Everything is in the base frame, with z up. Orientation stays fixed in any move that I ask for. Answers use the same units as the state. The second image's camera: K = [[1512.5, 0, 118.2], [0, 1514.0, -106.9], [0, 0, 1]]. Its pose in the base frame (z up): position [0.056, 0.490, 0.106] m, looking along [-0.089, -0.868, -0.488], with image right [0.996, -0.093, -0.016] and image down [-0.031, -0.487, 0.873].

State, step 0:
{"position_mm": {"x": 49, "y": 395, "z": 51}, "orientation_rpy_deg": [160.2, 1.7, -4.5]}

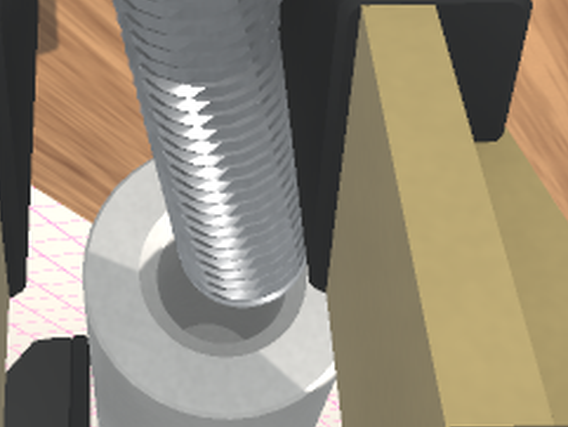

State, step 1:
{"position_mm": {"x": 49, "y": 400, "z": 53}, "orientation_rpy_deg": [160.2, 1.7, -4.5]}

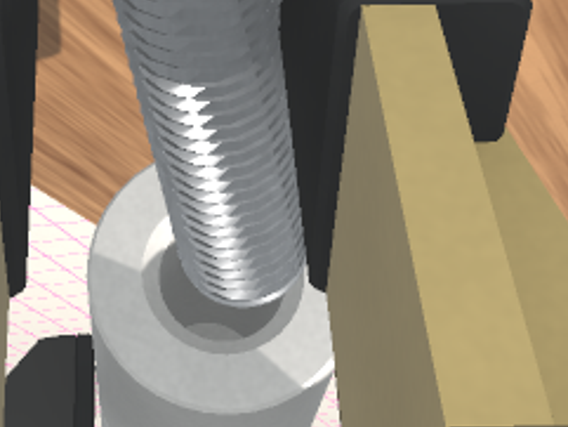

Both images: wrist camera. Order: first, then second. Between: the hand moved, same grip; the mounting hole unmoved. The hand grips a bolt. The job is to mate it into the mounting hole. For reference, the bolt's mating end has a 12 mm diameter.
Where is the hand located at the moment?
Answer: {"x": 49, "y": 400, "z": 53}
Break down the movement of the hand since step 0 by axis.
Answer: {"x": 0, "y": 5, "z": 2}
